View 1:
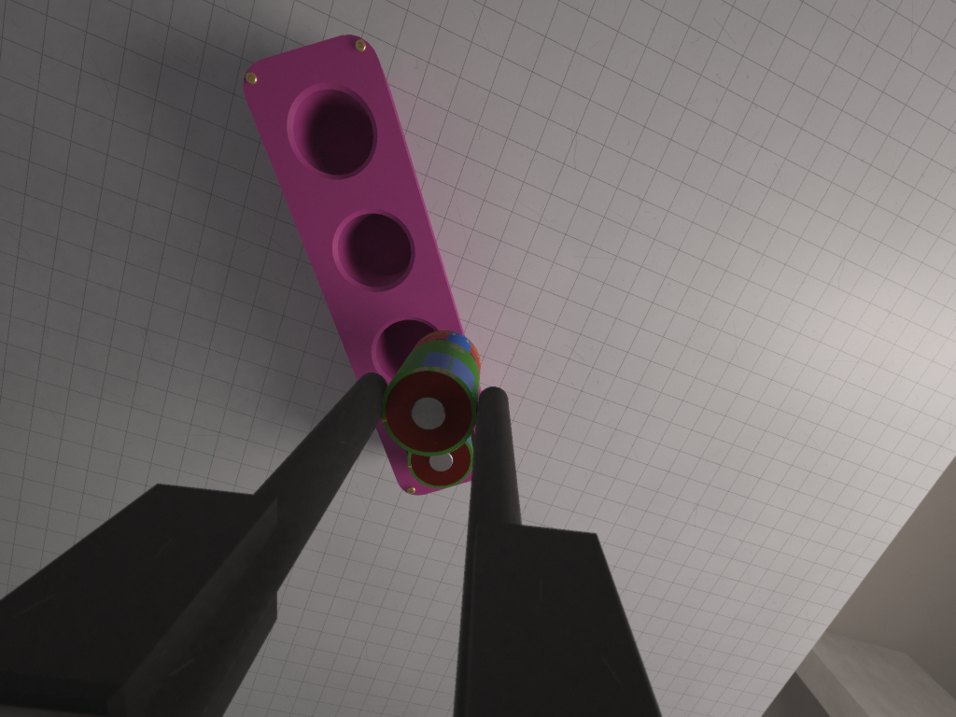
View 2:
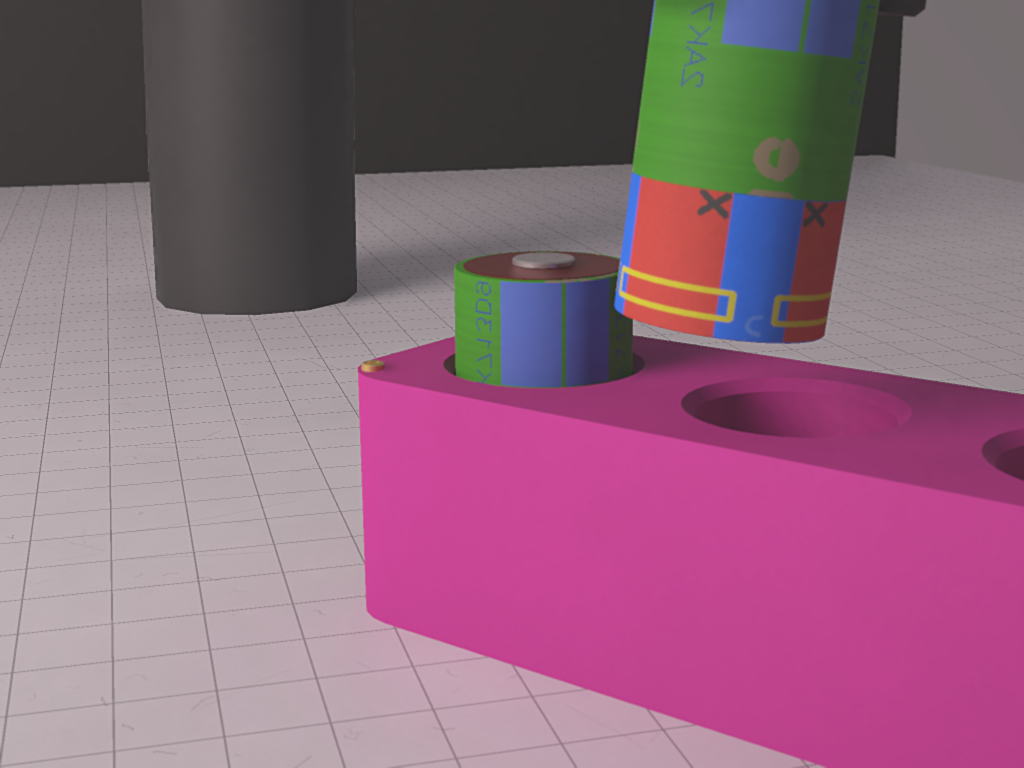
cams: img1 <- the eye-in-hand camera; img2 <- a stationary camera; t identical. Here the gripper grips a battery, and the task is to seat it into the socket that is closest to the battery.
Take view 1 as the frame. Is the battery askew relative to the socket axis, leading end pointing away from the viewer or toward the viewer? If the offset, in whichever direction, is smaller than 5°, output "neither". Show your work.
If it were straight, the battery would be seen about 19° from end-on
It's seen about 16° from end-on
Its back end leans 19 - 16 = 3° toward the viewer, so its leading end points away from the viewer
So: neither

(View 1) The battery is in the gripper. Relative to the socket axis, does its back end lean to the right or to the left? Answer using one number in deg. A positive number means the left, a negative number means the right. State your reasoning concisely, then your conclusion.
Leading end at x=445, y=364
50 mm back along its center line: x=432, y=401
If it were straight, that would be at x=447, y=408
The difference has a component of 15.8 px to the left
At about 2.75 px/mm, that's 15.8 / 2.75 = 5.7 mm
Its back end leans asin(5.7 / 50) = 7° that way, so its leading end points to the right
So: 7
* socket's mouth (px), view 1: x=409, y=353
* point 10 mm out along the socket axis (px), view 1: x=408, y=359
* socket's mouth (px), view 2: x=794, y=405
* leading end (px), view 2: x=718, y=321
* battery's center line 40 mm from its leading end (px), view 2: x=756, y=62
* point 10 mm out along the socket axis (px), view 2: x=797, y=346
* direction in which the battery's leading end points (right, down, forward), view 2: [-0.11, 0.97, 0.23]
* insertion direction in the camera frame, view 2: [0.01, 0.97, 0.25]
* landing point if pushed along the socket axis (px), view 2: x=715, y=422
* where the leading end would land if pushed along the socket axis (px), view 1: x=444, y=354
